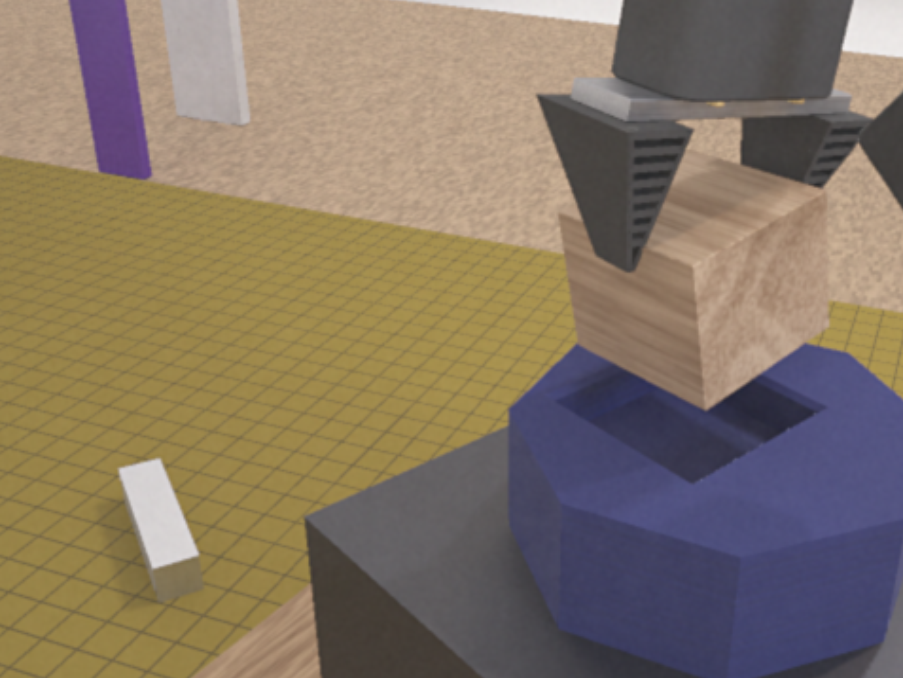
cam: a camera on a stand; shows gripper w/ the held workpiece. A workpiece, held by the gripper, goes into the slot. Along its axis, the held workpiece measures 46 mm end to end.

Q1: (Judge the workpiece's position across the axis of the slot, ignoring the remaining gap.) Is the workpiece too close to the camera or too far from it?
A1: Too far

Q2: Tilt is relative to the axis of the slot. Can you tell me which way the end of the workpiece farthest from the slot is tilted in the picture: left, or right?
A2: Left

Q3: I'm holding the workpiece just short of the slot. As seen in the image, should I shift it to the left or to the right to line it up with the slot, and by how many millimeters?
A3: To the left, 3.2 mm

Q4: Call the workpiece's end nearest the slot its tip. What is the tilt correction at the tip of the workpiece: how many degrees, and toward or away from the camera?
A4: 5° toward the camera
